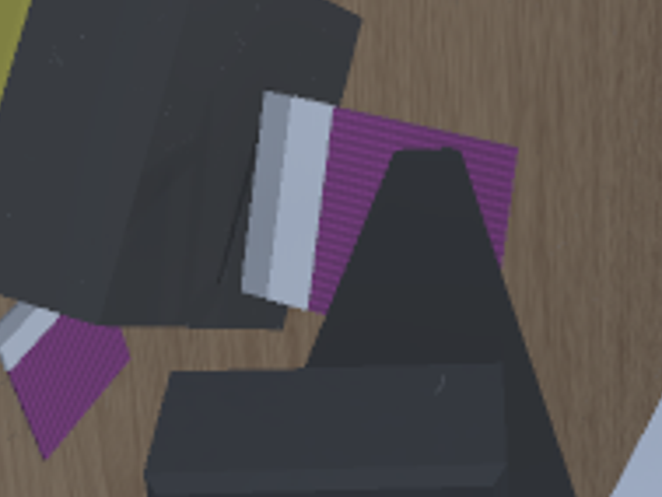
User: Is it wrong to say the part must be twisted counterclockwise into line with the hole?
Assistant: Yes
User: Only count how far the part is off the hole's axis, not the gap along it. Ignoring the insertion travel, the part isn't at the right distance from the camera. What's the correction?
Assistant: Move it farther from the camera.
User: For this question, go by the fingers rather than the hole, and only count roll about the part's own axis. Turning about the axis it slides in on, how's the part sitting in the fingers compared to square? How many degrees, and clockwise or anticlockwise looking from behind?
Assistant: 22 degrees clockwise
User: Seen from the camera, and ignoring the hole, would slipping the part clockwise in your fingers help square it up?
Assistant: No
